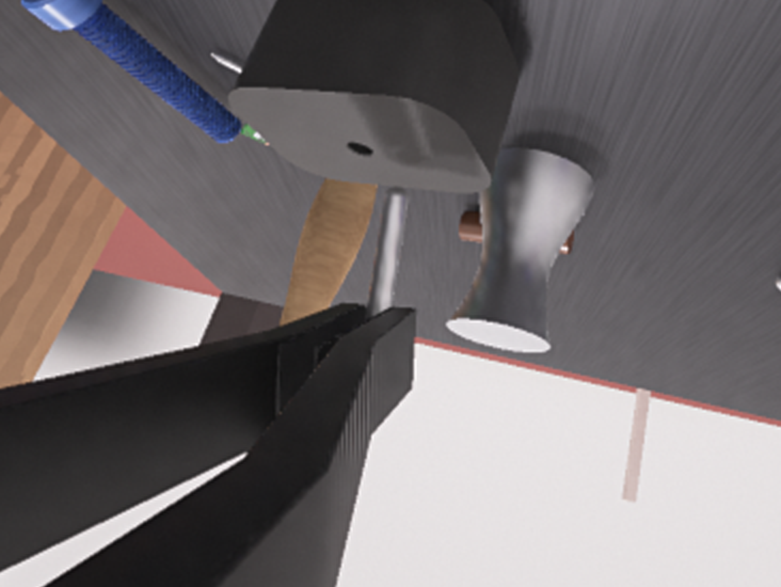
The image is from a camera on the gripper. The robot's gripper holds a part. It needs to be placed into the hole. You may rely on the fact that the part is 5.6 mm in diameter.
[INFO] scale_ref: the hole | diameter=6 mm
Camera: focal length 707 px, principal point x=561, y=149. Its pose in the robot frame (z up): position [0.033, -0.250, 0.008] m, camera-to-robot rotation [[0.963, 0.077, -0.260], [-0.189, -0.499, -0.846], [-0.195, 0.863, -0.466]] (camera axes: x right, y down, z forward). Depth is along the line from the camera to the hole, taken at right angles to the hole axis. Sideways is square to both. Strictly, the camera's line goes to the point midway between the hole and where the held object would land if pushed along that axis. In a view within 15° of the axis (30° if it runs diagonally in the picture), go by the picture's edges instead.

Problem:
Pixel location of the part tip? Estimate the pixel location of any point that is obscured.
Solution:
x=398, y=186
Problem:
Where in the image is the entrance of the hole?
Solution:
x=359, y=149
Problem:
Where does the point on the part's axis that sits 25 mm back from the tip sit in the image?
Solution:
x=381, y=295
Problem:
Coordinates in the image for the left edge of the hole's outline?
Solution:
x=347, y=145
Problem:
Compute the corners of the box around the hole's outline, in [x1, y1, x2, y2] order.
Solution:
[347, 143, 372, 156]
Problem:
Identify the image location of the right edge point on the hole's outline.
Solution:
x=372, y=153
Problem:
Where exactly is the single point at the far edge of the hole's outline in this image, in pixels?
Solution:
x=358, y=154
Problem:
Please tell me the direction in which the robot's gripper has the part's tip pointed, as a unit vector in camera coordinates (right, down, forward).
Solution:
[0.12, -0.98, 0.17]
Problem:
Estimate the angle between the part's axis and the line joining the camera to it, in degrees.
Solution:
85°
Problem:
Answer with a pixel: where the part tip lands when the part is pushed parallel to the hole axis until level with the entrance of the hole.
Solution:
x=405, y=164
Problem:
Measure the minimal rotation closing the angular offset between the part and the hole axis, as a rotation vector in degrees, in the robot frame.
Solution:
[-19, -1, 0]
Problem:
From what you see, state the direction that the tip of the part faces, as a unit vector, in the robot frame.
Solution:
[-0.01, 0.32, -0.95]
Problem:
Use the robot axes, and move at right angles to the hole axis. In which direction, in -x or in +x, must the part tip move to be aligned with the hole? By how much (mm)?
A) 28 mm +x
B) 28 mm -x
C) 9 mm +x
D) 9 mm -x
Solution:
D
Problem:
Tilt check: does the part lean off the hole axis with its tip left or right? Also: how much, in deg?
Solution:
left, 10°
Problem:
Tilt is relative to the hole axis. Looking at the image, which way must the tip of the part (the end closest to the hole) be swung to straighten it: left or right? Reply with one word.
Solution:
right
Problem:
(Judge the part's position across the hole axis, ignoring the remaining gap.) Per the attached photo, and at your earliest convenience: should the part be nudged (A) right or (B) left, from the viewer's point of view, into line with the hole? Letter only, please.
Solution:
B
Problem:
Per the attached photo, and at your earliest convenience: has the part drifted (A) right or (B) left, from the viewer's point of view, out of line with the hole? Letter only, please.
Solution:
A
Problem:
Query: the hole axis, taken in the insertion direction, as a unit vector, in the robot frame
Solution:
[0.00, 0.00, -1.00]
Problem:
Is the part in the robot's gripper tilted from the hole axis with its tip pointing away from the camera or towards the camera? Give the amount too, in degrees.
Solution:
towards, 16°
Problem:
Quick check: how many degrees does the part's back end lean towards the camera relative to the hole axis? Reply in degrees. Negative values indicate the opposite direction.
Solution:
-16
